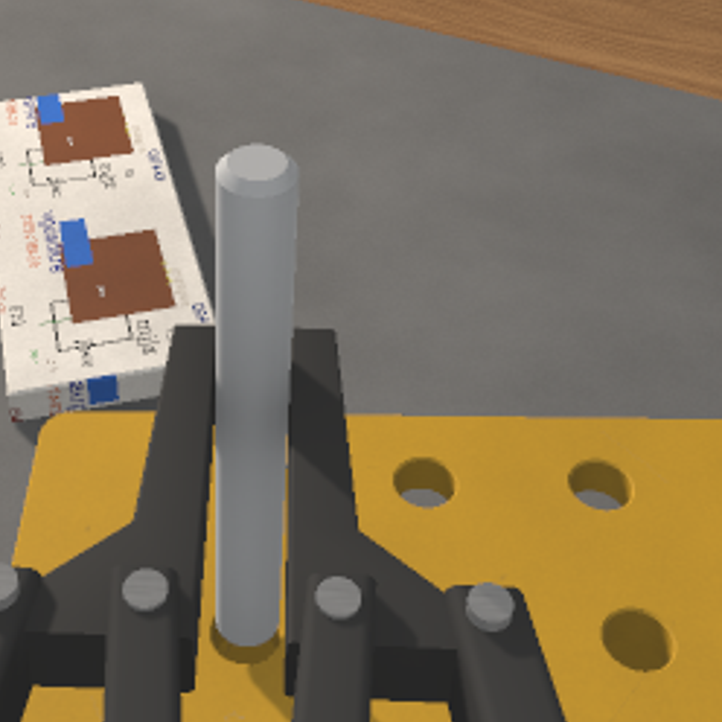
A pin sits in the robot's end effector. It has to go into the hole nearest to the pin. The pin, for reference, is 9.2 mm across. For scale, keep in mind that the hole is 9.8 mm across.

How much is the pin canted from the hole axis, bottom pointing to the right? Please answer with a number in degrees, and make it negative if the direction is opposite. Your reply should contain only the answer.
-2
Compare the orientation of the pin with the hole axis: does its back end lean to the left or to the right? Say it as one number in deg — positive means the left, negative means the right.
-2
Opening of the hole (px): (245, 632)
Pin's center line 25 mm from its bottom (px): (249, 510)
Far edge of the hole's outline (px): (244, 603)
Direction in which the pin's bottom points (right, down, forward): [-0.01, 0.82, 0.57]
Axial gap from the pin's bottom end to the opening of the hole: 2.2 mm
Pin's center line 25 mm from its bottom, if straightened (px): (244, 508)
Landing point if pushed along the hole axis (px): (247, 632)
